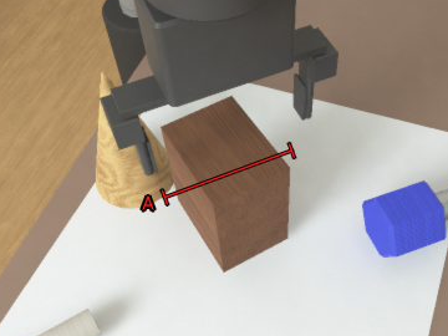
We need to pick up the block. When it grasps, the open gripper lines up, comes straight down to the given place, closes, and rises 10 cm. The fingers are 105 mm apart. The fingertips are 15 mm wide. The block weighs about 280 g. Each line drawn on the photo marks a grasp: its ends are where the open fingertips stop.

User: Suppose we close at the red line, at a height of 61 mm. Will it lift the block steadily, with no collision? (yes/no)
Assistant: yes
